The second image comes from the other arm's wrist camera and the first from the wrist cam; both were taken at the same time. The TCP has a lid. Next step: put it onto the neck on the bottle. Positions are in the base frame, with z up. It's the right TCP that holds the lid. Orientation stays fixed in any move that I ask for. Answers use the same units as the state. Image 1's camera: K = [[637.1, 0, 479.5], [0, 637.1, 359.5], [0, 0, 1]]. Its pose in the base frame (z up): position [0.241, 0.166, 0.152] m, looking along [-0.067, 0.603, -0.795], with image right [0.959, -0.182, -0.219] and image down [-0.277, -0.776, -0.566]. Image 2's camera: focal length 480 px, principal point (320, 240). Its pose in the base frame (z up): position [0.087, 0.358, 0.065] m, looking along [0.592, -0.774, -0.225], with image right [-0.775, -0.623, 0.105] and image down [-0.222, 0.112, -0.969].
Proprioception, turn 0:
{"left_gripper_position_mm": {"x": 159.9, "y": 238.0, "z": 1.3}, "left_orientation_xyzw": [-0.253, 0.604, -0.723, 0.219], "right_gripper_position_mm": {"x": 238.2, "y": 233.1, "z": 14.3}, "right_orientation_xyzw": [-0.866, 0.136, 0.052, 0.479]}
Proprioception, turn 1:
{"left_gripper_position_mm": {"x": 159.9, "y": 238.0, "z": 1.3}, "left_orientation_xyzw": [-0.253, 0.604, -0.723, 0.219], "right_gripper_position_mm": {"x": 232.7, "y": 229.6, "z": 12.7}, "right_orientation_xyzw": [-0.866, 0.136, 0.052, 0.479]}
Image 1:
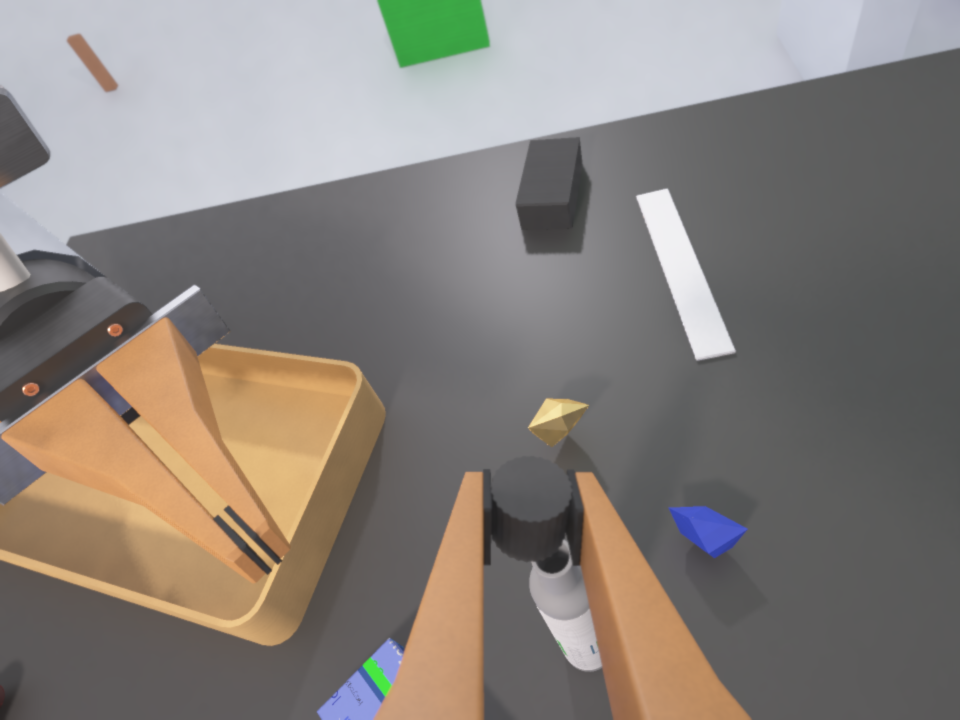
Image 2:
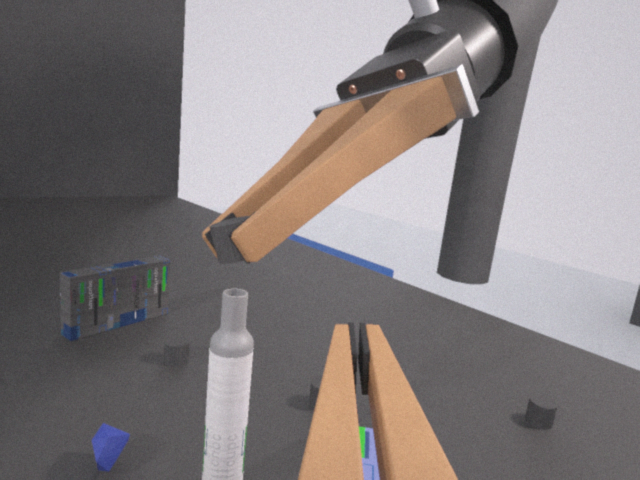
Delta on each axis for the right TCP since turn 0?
{"x": -5.5, "y": -3.5, "z": -1.6}
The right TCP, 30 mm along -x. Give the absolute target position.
{"x": 202.7, "y": 229.6, "z": 12.7}
